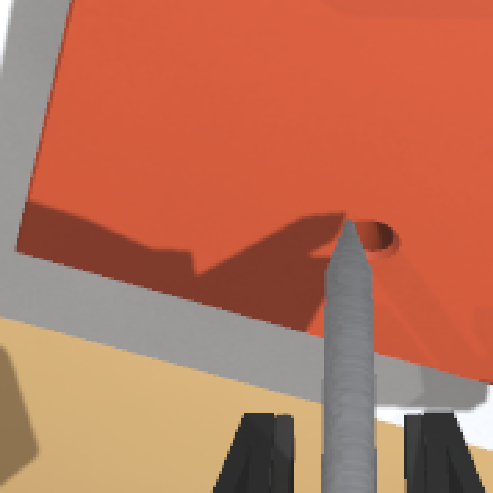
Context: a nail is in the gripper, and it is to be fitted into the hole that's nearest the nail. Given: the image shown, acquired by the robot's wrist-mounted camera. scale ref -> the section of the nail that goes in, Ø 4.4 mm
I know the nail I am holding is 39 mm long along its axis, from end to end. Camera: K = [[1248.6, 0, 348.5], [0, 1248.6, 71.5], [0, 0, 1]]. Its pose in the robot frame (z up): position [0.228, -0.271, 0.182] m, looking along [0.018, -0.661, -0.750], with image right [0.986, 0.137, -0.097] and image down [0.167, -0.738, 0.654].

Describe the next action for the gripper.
Tilt the nail's back end 6 degrees left, pivoting on its tip. Move the nail 2.2 mm right and 3.9 mm away from the camera. Then push it straight in.
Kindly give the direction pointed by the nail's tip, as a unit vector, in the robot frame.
[-0.10, -0.02, -1.00]
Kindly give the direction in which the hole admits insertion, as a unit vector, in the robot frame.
[0.00, 0.00, -1.00]
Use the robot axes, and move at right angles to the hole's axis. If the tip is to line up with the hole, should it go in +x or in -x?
+x
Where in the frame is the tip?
[349, 221]
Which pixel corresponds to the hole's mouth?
[369, 240]
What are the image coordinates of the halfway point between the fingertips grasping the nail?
[348, 427]
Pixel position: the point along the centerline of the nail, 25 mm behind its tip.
[349, 451]
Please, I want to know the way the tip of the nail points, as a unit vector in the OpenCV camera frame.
[0.00, -0.65, 0.76]
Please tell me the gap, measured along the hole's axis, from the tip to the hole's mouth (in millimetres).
1.3 mm
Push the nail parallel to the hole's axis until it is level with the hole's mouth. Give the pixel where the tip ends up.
[350, 211]
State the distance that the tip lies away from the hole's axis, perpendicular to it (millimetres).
4.5 mm
